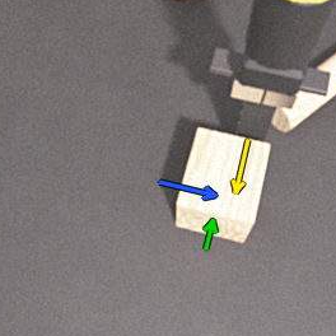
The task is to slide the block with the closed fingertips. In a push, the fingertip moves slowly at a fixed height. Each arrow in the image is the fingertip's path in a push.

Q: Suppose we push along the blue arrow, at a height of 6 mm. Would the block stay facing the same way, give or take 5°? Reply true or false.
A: true
